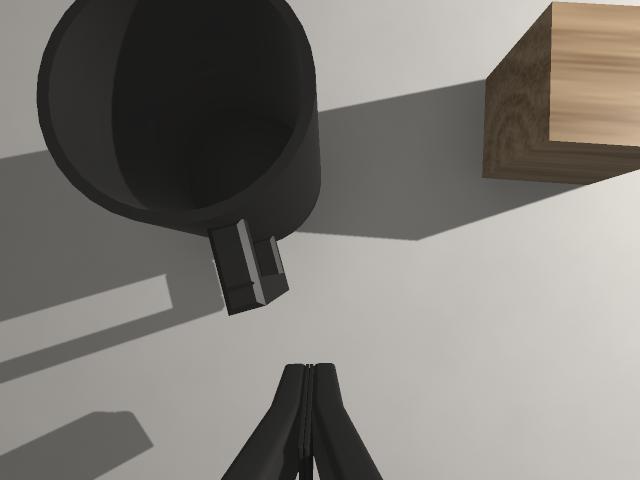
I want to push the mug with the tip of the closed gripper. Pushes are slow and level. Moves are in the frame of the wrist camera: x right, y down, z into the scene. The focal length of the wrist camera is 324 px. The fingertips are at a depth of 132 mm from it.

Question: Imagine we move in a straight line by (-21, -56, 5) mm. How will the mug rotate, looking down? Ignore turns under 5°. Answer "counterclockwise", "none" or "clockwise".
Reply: none

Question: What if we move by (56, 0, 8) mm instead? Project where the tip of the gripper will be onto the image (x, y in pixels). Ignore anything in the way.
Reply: (442, 380)

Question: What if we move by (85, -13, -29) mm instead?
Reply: (574, 390)

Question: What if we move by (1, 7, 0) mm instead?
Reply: (312, 406)

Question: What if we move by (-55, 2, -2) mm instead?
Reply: (173, 394)

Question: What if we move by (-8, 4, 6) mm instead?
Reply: (291, 392)

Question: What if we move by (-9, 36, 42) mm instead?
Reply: (296, 420)

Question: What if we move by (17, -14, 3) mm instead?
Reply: (351, 350)

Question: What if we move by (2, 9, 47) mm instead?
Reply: (317, 365)
